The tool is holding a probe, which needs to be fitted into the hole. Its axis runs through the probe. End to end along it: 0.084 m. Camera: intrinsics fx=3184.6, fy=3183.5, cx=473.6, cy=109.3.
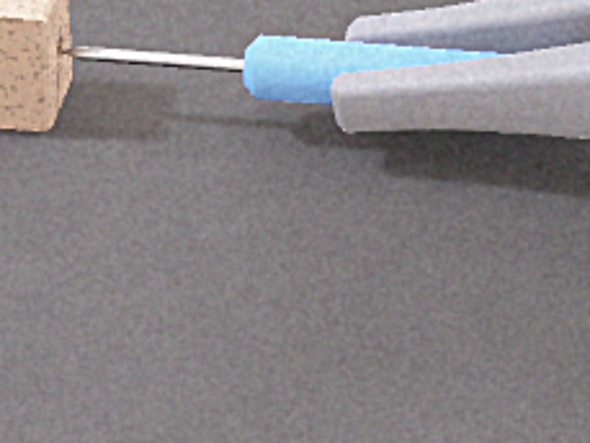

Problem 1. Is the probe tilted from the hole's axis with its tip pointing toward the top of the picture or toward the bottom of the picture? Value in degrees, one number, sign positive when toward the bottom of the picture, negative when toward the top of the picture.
0.1
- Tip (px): (60, 51)
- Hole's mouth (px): (60, 51)
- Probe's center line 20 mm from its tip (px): (186, 61)
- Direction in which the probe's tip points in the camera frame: [-0.99, -0.08, 0.08]
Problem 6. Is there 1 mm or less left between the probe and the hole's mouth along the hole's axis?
Yes
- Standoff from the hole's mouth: 0.2 mm
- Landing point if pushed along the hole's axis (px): (60, 51)
